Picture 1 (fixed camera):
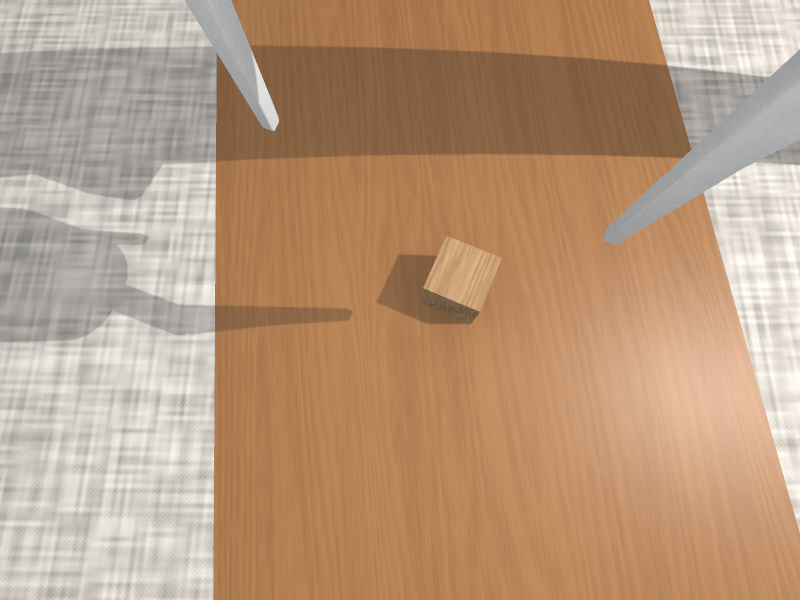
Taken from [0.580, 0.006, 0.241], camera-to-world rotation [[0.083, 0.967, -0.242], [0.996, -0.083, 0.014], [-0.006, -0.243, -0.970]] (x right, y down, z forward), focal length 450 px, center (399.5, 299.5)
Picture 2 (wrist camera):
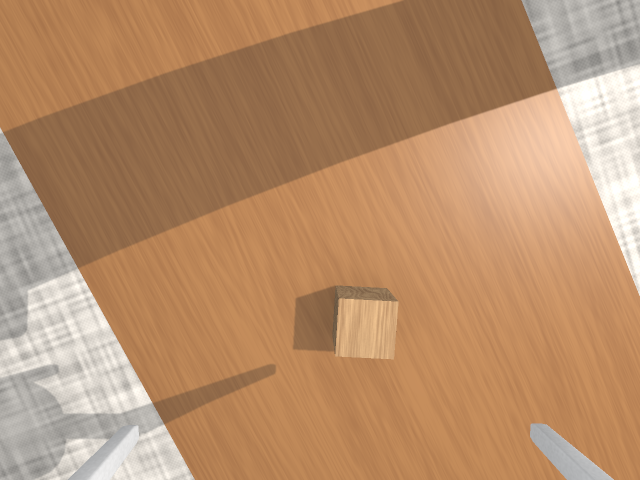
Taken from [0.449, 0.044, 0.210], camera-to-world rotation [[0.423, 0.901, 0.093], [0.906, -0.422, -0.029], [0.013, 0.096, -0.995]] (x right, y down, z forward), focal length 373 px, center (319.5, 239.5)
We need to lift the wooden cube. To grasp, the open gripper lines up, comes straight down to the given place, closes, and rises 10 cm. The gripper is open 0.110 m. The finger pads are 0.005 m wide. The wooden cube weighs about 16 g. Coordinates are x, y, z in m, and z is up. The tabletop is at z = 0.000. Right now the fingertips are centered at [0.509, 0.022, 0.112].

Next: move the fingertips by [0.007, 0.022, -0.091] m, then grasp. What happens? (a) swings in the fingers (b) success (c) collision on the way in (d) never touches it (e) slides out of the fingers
b

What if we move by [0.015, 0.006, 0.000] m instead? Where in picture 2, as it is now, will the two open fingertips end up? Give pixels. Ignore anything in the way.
[181, 468] and [568, 466]

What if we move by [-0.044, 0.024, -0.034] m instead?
[186, 240] and [493, 241]

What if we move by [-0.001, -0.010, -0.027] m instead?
[148, 394] and [459, 393]

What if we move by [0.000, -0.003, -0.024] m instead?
[164, 393] and [482, 392]

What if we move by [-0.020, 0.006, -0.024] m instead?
[161, 330] and [485, 330]

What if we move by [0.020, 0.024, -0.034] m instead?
[264, 394] and [557, 394]

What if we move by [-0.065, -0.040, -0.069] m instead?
[64, 252] and [308, 253]
